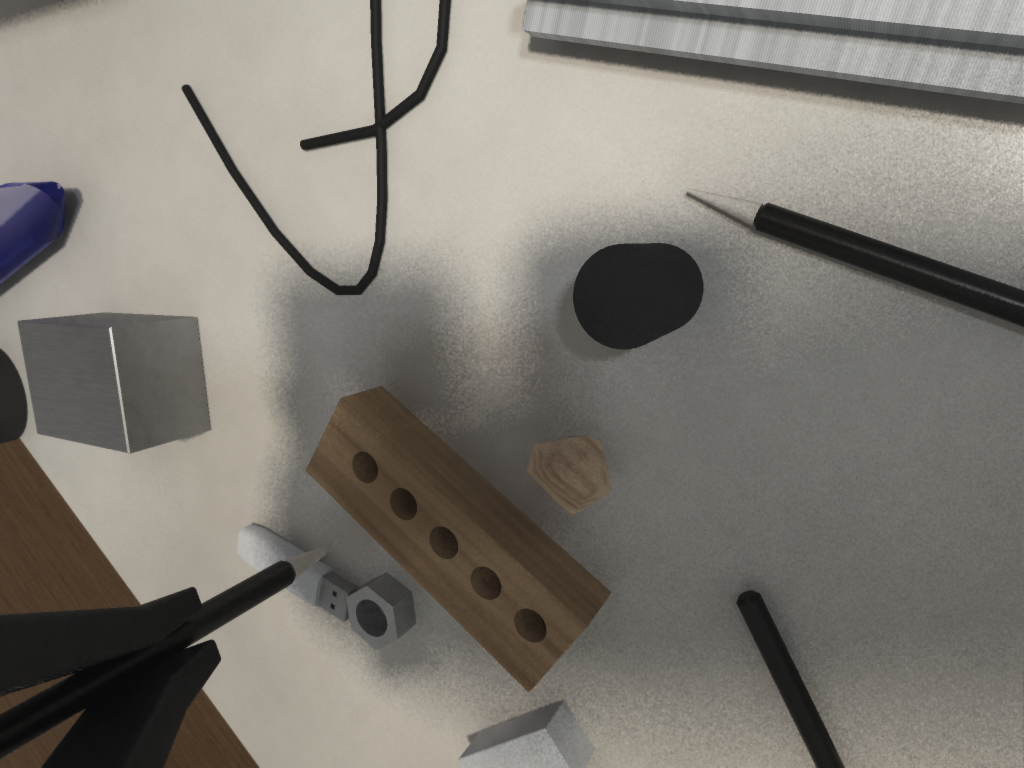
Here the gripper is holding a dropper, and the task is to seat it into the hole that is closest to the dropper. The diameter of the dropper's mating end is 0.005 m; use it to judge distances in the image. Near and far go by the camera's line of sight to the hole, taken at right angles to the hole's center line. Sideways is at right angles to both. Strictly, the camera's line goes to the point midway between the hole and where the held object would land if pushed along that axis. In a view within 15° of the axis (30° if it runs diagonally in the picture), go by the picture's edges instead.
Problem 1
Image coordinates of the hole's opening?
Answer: (403, 504)
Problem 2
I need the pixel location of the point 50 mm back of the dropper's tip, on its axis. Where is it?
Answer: (145, 652)
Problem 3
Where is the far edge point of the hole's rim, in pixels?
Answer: (392, 510)
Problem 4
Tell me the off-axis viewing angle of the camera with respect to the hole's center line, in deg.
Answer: 44°
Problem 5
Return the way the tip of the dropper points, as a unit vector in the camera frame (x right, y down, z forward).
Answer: [0.47, -0.19, 0.86]
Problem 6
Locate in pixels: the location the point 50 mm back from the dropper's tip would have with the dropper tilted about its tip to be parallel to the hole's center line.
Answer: (145, 652)
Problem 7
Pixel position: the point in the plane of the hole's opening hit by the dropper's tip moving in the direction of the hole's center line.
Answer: (392, 510)
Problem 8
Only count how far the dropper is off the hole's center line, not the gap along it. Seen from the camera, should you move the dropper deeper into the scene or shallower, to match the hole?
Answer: Shallower
